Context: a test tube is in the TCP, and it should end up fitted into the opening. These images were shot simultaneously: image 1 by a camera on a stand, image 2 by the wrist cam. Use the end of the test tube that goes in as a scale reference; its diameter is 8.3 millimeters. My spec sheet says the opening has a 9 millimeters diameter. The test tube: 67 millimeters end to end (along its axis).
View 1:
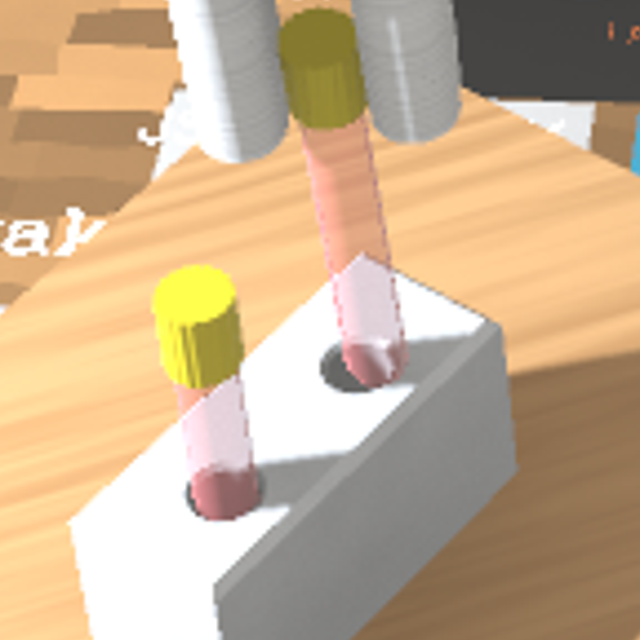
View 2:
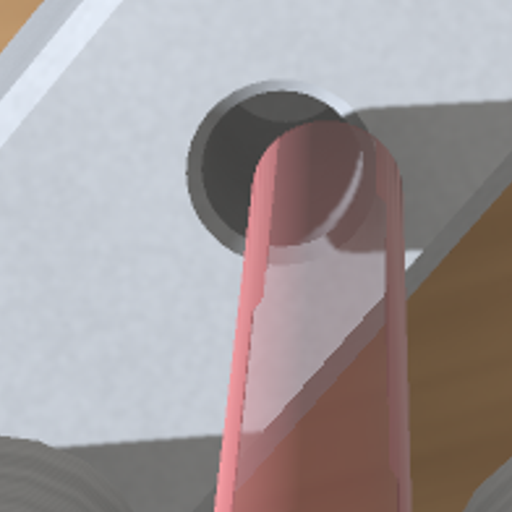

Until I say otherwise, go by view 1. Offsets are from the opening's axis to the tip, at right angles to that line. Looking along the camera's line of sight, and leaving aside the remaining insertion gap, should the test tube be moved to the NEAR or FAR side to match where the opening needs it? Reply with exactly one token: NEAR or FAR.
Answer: FAR

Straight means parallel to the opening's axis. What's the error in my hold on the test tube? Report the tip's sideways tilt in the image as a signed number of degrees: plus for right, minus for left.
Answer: 1.9°

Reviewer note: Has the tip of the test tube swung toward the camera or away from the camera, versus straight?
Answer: The tip has swung 5.3° away from the camera.

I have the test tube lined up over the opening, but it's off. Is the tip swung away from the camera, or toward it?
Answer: Away from the camera.

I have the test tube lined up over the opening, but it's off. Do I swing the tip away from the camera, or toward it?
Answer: Toward the camera.

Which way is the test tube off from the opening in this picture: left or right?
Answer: right
